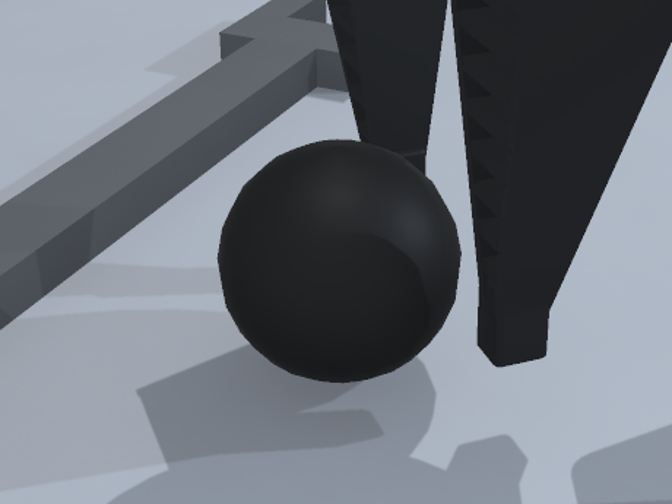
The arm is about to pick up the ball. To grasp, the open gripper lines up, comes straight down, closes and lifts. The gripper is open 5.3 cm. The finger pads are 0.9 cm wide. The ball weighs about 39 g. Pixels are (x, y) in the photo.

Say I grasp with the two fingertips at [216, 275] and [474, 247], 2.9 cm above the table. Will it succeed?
Yes
